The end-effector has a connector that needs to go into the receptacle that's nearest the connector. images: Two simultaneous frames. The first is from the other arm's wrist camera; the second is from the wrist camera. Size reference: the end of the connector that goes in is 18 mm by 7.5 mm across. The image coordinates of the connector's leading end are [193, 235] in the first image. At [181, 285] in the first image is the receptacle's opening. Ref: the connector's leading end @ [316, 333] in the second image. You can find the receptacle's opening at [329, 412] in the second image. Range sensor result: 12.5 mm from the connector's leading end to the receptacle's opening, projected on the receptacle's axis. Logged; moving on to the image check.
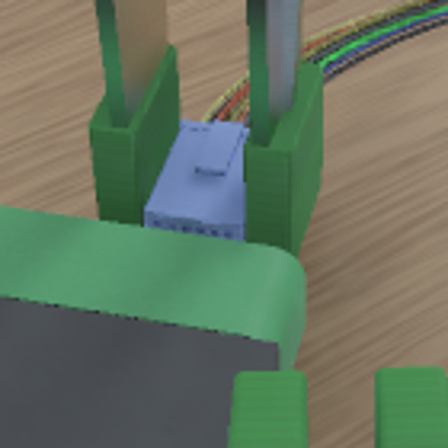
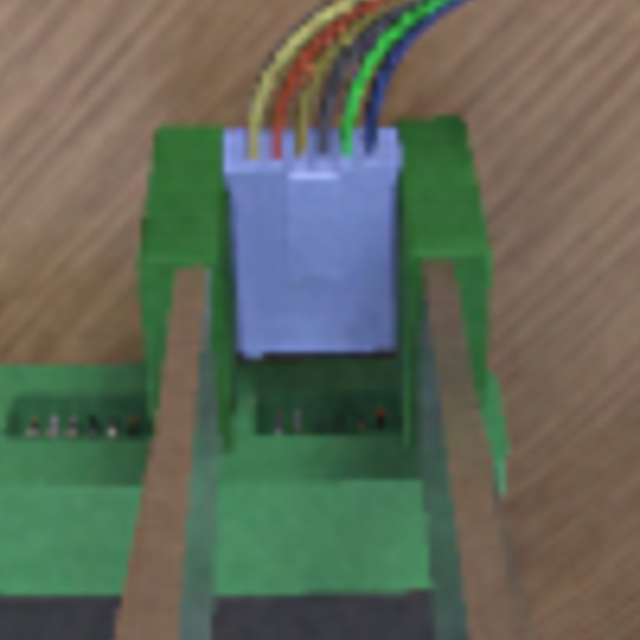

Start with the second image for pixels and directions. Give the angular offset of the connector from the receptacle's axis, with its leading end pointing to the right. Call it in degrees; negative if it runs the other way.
0
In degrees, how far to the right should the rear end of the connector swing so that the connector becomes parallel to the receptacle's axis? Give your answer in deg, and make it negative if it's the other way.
0
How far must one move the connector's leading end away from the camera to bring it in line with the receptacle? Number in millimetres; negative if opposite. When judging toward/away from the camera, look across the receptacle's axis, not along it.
-0.1
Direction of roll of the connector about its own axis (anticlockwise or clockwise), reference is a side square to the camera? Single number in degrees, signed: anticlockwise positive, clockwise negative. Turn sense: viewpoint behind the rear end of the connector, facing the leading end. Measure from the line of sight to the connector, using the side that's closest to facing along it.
0
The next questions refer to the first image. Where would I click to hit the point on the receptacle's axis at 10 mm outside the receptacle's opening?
[197, 245]
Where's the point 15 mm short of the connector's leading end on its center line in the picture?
[215, 179]
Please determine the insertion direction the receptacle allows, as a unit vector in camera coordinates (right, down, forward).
[-0.22, 0.67, -0.71]
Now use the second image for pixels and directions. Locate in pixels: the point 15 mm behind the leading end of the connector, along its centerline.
[313, 229]
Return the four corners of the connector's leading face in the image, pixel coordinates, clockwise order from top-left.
[239, 315], [391, 310], [395, 351], [238, 355]
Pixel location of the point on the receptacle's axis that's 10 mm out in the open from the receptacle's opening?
[327, 349]
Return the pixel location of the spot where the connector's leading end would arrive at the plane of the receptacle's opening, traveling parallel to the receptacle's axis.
[318, 412]
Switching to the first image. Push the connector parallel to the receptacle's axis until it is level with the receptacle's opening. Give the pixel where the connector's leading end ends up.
[173, 284]
